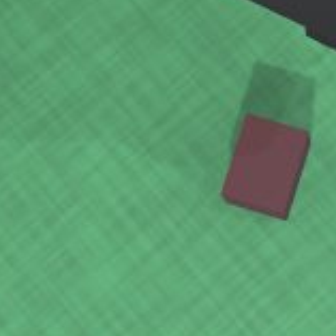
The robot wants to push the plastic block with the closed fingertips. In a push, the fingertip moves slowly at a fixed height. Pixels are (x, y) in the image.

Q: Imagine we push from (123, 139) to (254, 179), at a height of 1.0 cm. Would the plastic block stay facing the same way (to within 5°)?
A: No.
